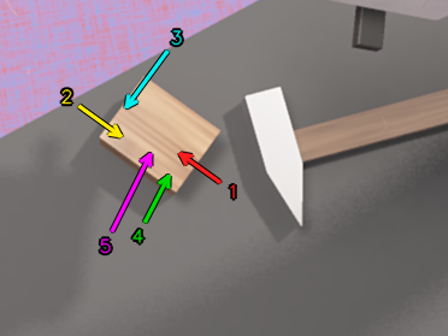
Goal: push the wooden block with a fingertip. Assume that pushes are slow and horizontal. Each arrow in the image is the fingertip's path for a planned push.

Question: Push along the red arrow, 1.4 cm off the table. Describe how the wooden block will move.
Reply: It slides along with almost no turn.
